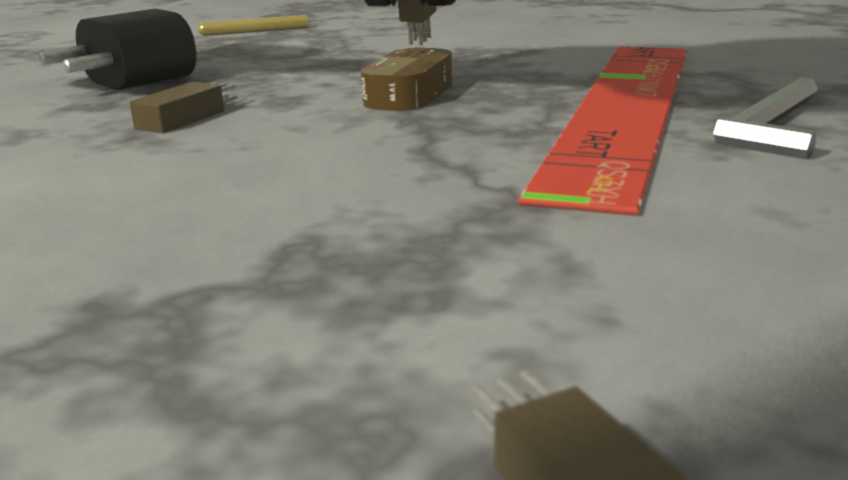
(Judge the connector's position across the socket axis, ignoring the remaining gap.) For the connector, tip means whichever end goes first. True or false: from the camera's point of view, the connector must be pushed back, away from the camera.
False

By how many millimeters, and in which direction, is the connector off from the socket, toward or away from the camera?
3.1 mm away from the camera

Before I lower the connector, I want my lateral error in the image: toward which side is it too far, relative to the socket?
The right.

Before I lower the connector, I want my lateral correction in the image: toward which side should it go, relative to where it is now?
The left.

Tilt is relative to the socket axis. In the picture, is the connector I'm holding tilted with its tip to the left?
No

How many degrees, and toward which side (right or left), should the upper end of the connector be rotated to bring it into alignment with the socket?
2.2° to the right

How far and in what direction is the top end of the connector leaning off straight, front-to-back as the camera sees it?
8.4° toward the camera
